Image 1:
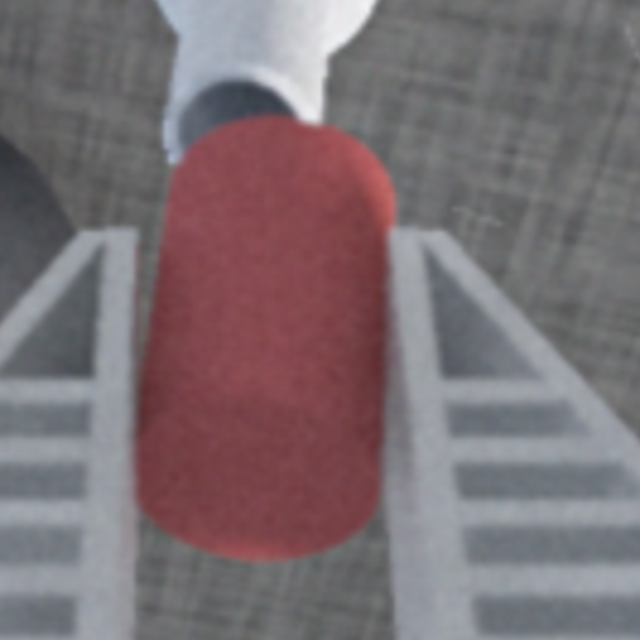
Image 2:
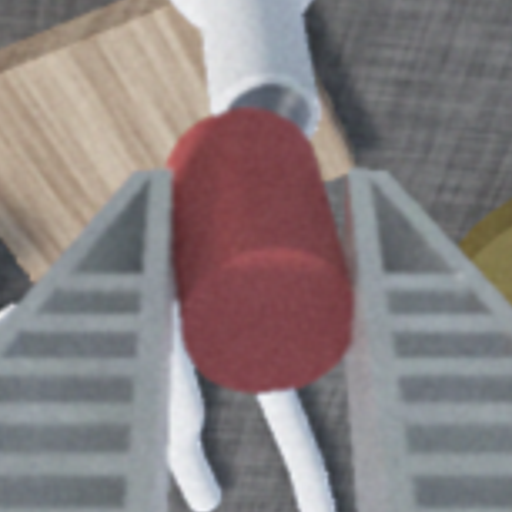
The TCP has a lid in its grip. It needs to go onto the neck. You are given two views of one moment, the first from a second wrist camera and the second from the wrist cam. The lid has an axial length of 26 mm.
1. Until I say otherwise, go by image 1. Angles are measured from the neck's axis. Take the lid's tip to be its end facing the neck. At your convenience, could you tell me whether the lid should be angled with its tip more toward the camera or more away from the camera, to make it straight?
Away
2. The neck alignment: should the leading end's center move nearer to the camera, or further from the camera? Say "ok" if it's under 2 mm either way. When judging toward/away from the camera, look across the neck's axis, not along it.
ok
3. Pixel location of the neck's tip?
(241, 135)
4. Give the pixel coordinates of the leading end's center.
(281, 199)
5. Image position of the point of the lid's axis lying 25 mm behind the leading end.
(254, 473)
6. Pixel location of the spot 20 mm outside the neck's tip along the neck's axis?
(220, 287)
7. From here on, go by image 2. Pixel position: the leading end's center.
(241, 174)
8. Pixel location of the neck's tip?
(266, 118)
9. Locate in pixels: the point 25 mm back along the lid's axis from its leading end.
(268, 319)
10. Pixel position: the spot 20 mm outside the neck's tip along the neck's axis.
(286, 250)
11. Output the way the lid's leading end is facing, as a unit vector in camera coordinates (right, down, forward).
[-0.09, -0.56, 0.83]
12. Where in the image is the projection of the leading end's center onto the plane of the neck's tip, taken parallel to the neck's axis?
(234, 120)
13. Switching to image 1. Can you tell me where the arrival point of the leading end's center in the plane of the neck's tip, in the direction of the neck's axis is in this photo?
(287, 137)
